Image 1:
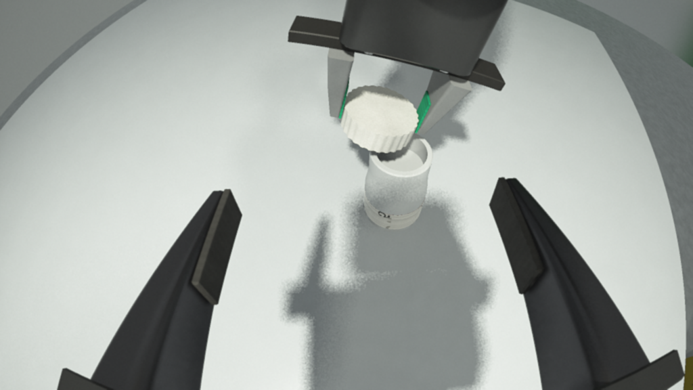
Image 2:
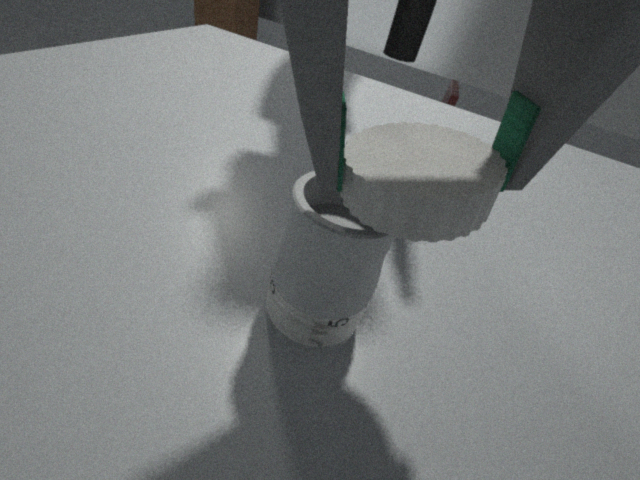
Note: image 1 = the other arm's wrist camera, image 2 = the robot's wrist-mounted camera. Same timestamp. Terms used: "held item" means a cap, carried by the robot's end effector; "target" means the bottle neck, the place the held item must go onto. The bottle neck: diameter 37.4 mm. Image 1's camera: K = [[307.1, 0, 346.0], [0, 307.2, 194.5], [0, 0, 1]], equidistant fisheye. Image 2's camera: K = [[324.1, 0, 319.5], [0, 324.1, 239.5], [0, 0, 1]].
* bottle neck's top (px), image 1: [401, 150]
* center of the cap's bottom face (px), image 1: [376, 125]
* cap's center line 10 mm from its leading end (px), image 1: [381, 112]
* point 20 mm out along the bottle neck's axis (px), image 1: [405, 125]
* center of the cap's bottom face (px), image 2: [412, 193]
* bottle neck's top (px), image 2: [349, 198]
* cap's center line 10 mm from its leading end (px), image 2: [419, 162]
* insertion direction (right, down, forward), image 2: [-0.21, 0.73, 0.65]
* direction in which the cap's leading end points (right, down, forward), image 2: [0.00, 0.74, 0.67]
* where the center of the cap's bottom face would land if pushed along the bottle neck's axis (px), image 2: [397, 223]
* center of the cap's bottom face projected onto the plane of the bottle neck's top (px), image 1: [375, 138]
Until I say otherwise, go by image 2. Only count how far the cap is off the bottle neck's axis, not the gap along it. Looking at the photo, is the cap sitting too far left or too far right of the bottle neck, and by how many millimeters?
Too far right, 17.3 mm
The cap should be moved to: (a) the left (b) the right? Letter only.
a
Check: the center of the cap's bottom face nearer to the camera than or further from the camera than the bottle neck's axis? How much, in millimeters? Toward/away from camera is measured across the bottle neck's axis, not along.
nearer, 3.3 mm
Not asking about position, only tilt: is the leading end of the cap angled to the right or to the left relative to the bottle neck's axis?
right
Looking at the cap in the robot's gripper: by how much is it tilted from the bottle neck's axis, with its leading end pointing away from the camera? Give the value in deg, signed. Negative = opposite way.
4
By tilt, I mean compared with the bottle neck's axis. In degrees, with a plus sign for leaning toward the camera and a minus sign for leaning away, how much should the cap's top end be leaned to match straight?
-4°
